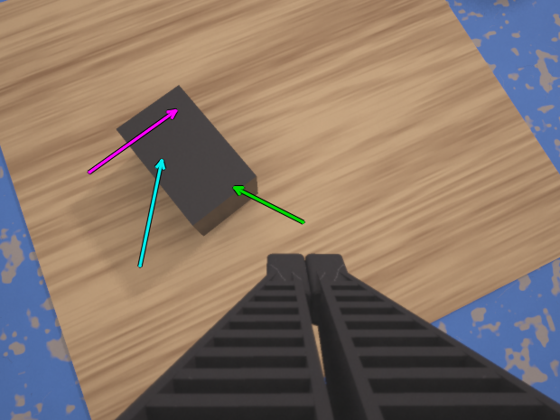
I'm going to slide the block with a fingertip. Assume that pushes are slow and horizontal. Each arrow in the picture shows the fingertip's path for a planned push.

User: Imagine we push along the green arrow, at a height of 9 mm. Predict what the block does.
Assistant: It slides along with almost no turn.
